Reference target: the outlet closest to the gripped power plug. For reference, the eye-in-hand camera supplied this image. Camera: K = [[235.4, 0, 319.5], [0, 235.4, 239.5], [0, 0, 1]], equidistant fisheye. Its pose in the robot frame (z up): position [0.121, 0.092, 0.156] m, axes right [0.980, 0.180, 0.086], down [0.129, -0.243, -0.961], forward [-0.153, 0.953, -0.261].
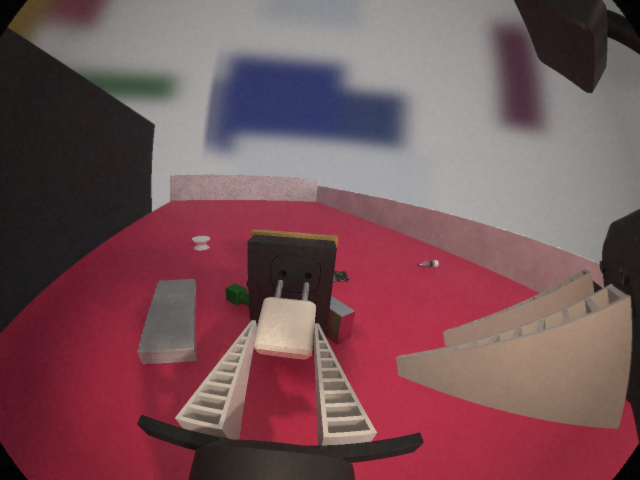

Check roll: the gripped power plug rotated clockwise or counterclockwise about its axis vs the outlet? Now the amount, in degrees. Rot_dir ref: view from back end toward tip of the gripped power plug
1° counterclockwise
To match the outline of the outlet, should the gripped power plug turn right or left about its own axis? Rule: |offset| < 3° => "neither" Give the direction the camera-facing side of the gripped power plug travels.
neither
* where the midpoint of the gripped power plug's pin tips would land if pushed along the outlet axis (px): (294, 278)
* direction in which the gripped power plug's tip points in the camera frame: [0.06, -0.66, 0.75]
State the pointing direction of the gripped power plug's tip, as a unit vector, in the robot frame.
[-0.14, 0.89, 0.44]
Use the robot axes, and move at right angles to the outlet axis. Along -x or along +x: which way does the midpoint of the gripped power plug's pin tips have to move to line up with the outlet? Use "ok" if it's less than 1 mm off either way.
ok
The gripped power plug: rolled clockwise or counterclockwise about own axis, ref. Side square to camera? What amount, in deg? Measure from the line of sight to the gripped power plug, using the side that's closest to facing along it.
8° counterclockwise
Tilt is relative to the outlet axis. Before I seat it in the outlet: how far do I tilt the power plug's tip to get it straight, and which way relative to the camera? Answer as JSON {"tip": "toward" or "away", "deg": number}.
{"tip": "away", "deg": 26}
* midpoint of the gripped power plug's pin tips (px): (293, 282)
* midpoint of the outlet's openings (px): (295, 274)
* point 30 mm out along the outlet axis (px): (291, 293)
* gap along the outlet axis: 6.7 mm
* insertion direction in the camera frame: [-0.01, -0.26, 0.96]
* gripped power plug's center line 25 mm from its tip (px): (288, 311)
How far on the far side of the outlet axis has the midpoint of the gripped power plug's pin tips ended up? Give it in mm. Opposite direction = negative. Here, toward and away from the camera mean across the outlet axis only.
3.5
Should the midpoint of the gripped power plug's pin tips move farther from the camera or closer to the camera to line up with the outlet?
closer
